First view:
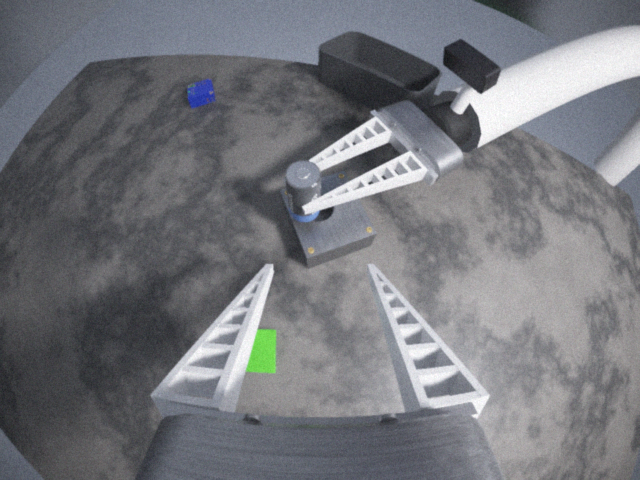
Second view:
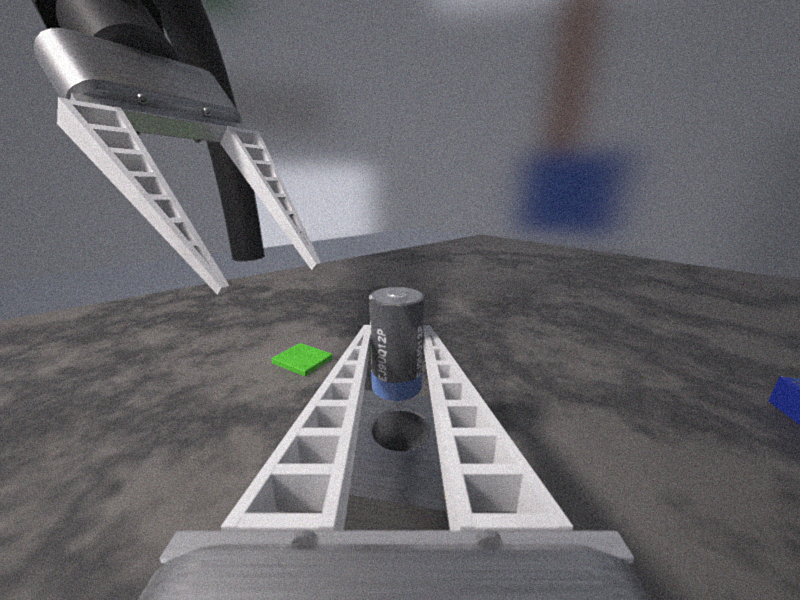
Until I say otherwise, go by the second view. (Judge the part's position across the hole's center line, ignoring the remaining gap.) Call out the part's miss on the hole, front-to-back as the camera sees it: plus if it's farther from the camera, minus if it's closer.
+15.5 mm

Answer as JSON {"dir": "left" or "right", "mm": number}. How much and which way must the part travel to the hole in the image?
{"dir": "right", "mm": 1.8}
